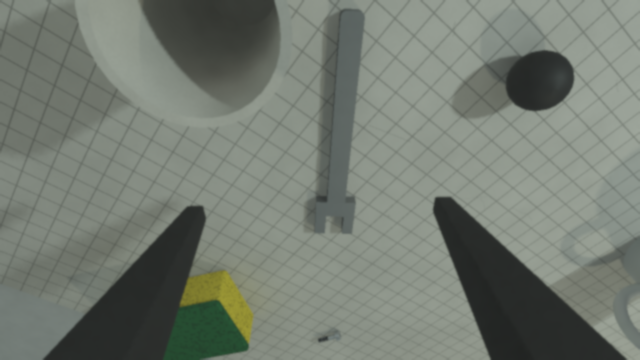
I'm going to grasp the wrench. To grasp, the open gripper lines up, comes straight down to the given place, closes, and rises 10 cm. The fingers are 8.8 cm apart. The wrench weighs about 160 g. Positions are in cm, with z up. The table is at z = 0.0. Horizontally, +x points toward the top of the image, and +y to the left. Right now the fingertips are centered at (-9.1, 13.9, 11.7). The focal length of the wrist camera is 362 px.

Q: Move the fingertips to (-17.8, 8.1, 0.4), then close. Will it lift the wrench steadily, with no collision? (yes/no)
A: no
